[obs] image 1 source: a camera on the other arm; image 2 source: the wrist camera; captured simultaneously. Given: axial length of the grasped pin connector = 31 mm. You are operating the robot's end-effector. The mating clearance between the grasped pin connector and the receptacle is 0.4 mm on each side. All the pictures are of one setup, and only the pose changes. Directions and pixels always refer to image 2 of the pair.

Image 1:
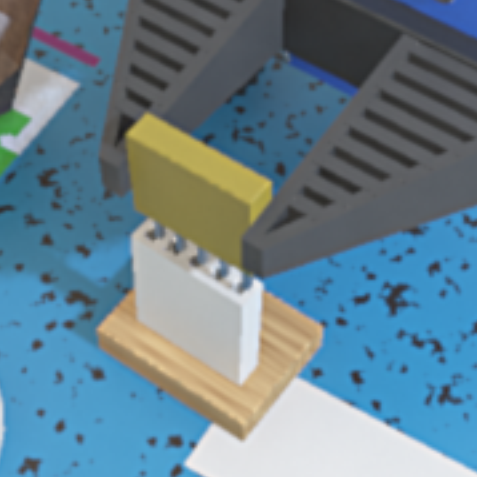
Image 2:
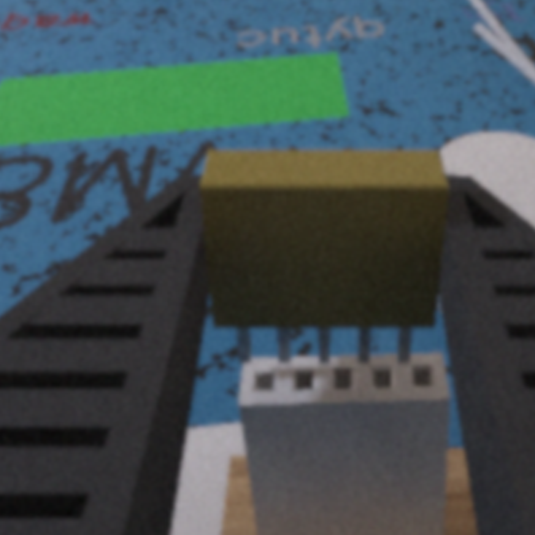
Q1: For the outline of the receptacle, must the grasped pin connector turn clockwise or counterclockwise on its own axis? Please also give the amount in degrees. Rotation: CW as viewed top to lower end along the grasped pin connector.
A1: 0°
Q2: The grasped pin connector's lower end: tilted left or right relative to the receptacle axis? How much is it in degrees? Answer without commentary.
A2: Left, 2°
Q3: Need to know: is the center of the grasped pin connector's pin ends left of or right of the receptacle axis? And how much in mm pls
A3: Left, 2.3 mm
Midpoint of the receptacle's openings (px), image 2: [343, 378]

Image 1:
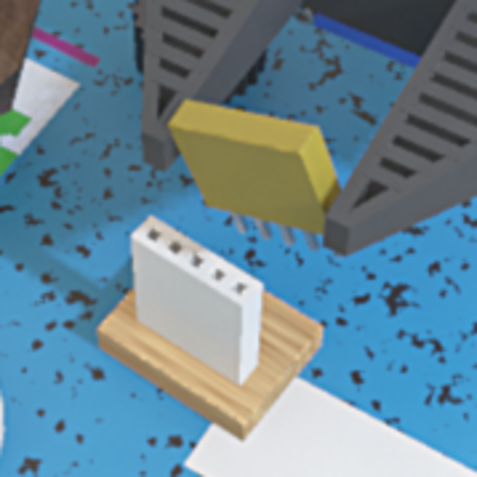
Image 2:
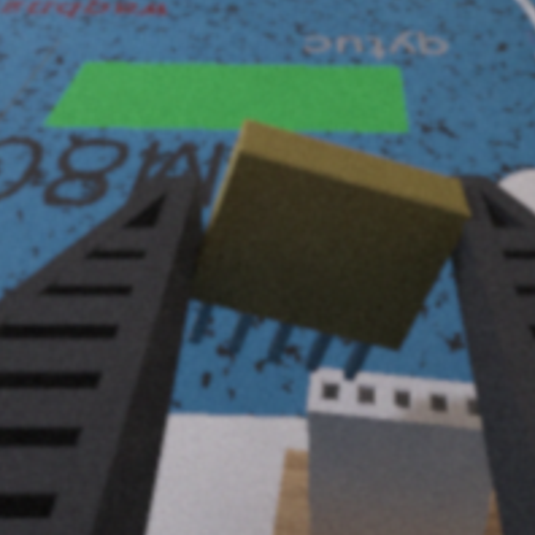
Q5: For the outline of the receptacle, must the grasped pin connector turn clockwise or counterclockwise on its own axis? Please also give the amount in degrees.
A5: Clockwise, 6°
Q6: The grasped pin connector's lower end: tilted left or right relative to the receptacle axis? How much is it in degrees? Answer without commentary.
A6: Left, 19°
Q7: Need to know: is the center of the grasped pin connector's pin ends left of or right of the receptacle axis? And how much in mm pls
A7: Left, 17.5 mm
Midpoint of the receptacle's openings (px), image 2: [403, 398]

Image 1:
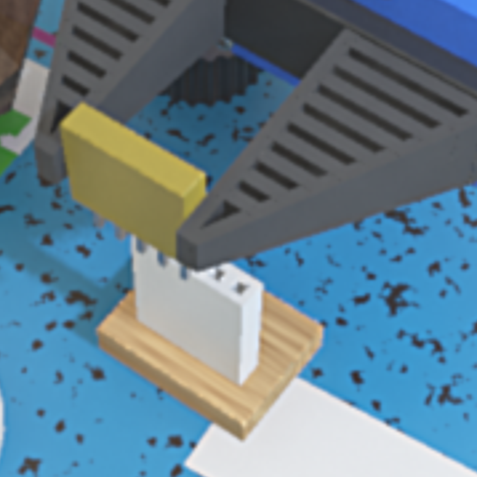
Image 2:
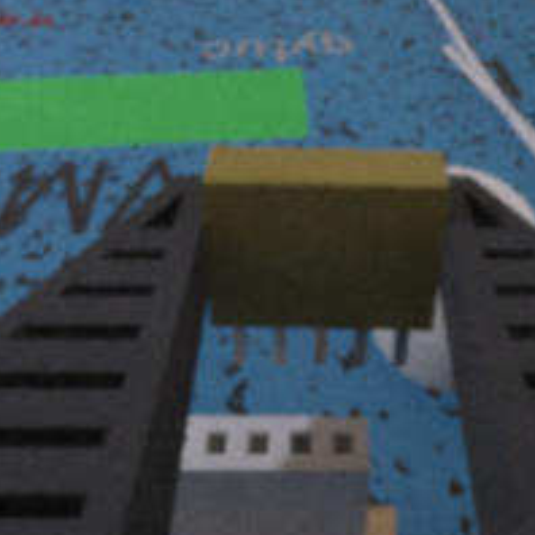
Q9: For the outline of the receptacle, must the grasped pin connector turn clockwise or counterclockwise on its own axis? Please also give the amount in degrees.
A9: 0°
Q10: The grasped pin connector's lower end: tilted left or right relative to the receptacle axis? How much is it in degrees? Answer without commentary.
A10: Left, 1°
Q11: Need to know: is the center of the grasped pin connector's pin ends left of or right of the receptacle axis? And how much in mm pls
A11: Right, 7.7 mm
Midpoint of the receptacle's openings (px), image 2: [259, 442]

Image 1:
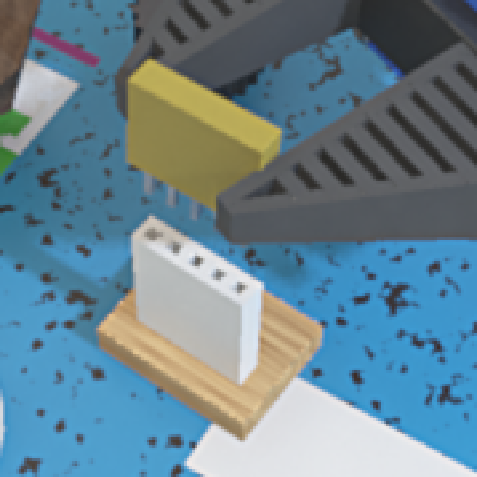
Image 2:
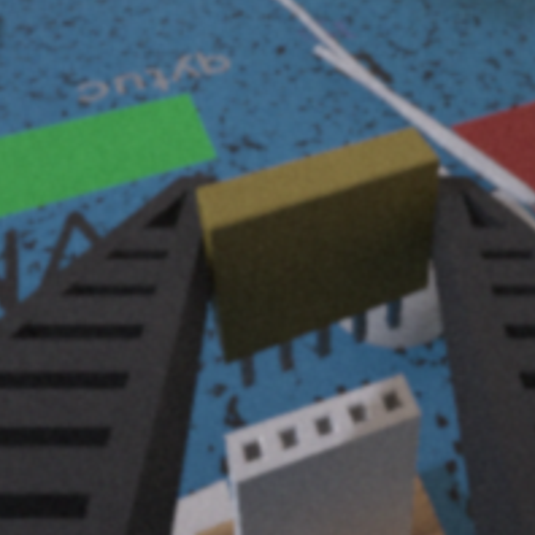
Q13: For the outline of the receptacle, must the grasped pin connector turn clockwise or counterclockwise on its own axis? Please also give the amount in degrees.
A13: Clockwise, 3°
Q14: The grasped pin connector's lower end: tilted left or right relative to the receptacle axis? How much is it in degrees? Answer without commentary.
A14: 0°
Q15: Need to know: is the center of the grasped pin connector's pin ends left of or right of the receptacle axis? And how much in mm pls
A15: Left, 0.1 mm
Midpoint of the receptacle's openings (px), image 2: [324, 424]

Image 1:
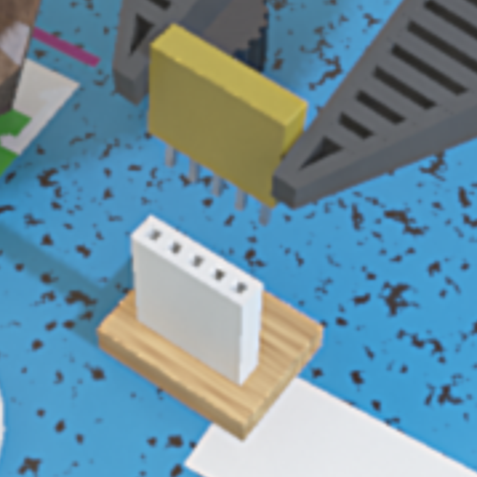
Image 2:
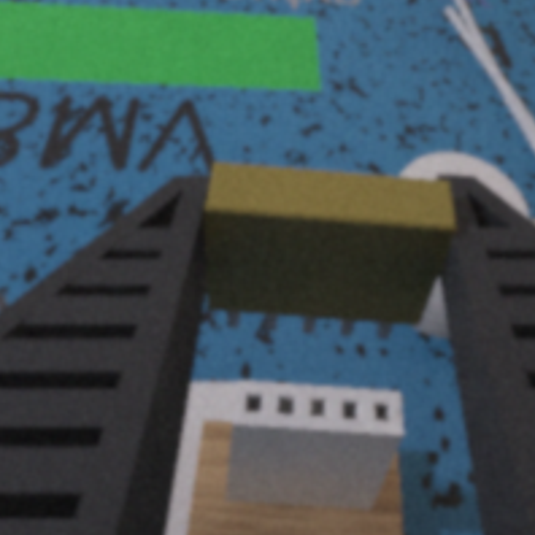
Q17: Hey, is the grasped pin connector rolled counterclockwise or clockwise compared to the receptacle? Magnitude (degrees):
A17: 0°
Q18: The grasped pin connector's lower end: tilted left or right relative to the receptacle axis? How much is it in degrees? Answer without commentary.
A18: Right, 1°
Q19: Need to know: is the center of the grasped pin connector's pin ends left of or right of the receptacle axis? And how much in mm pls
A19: Left, 4.1 mm
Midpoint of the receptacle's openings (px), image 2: [319, 407]

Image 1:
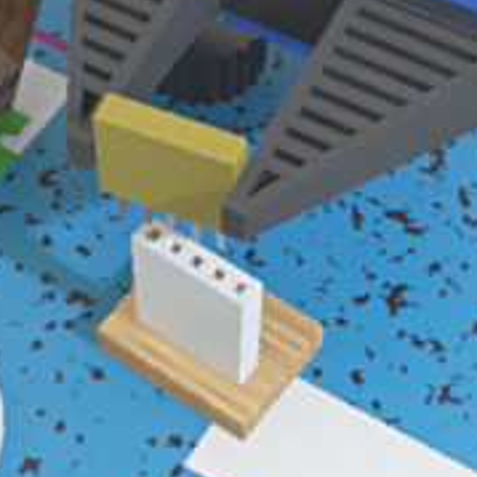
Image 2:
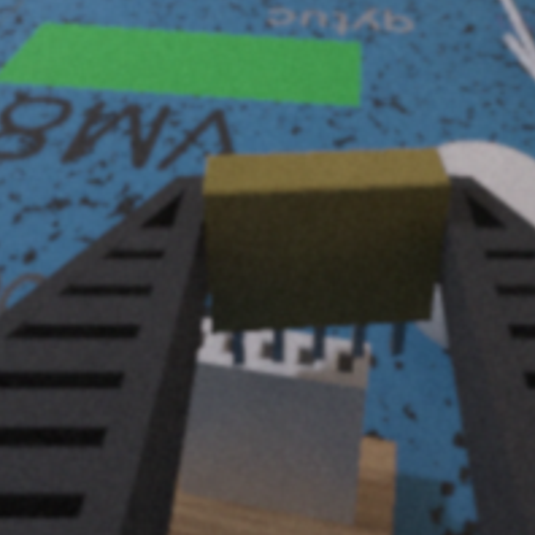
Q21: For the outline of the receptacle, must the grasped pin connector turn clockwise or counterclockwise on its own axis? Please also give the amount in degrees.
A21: Clockwise, 14°
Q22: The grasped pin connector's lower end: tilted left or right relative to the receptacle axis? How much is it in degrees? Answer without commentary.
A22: 0°
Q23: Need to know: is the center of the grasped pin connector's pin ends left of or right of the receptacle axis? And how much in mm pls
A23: Right, 6.4 mm
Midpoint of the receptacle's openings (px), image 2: [270, 350]
